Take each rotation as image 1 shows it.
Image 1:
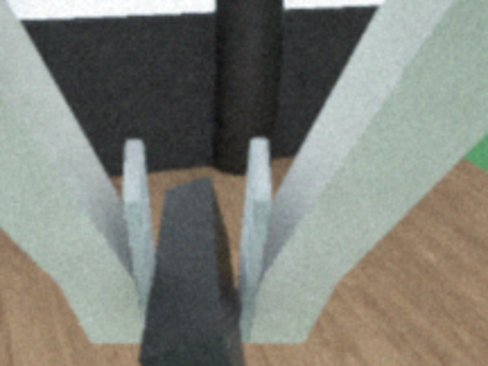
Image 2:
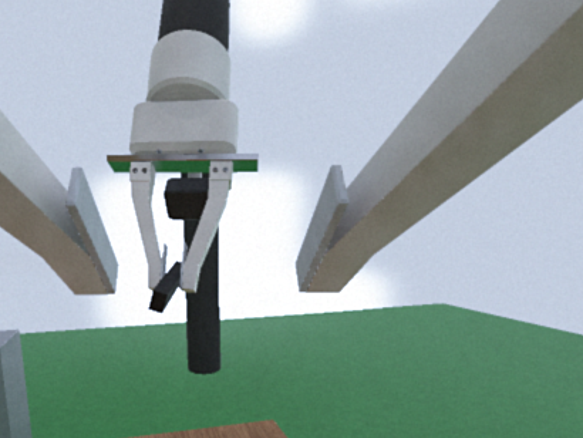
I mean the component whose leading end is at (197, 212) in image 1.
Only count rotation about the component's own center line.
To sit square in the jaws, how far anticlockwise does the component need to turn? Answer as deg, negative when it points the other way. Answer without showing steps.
-17
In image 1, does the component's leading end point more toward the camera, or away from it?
away
